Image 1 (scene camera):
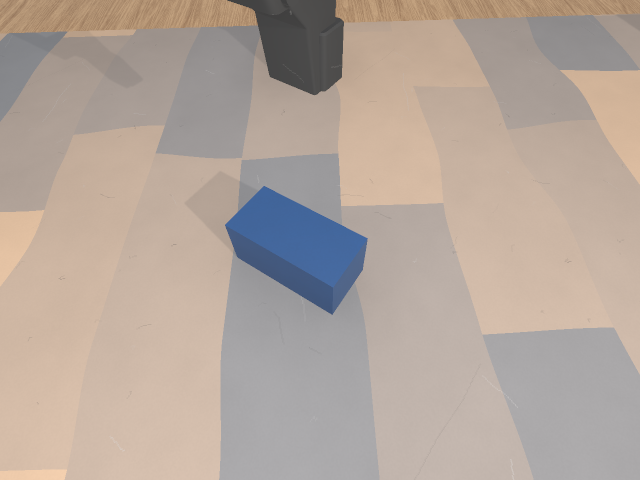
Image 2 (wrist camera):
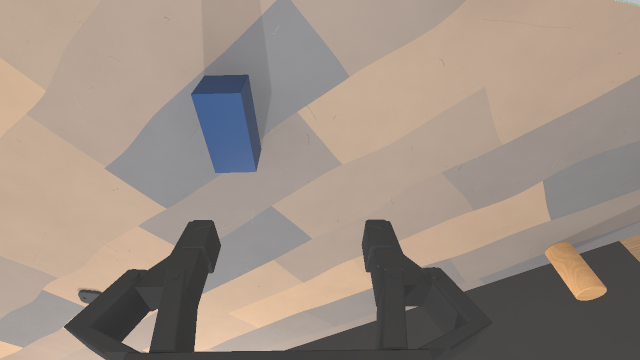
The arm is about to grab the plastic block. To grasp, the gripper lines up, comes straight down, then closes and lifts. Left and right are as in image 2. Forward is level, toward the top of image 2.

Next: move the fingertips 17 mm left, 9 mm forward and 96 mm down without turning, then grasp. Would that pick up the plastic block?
No.

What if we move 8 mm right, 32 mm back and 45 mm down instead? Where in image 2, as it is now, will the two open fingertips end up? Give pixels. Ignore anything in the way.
(258, 210) and (362, 210)

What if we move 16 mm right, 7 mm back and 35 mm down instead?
(263, 193) and (381, 193)
